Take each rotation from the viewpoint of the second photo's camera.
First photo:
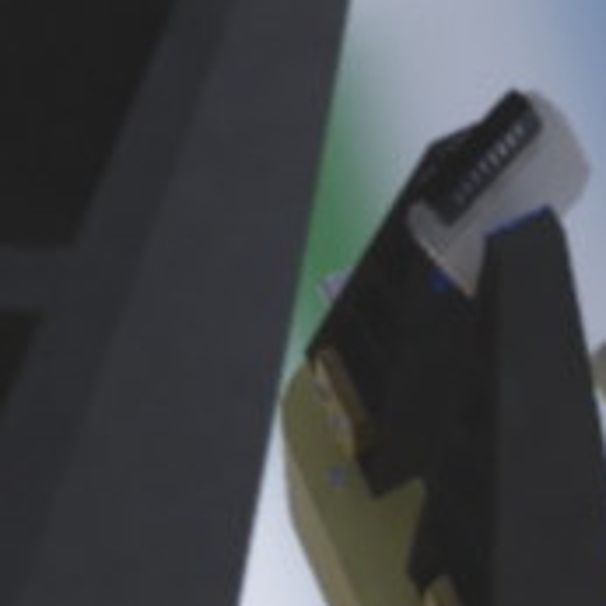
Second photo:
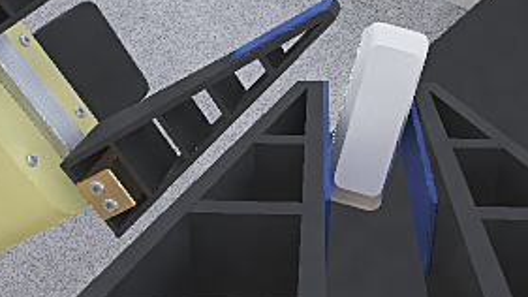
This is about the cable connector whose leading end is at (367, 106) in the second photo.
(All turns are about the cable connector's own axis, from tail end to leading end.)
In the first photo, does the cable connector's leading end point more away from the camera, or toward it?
Toward

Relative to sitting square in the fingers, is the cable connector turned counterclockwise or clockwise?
Clockwise
